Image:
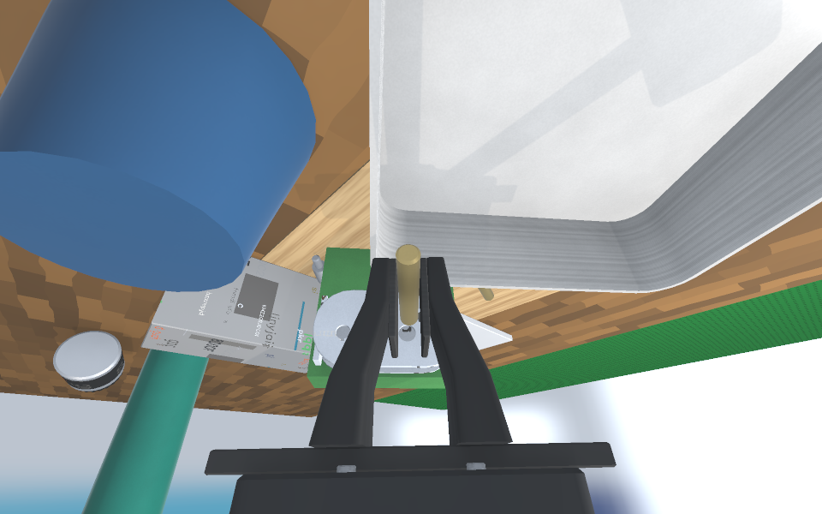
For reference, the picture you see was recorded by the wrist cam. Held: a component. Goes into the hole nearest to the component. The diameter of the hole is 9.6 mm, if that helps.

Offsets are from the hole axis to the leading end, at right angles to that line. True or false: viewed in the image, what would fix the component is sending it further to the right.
True
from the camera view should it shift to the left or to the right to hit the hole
to the right
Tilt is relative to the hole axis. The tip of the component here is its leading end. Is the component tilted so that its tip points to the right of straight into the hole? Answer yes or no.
yes
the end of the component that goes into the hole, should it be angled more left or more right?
left
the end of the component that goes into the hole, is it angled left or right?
right
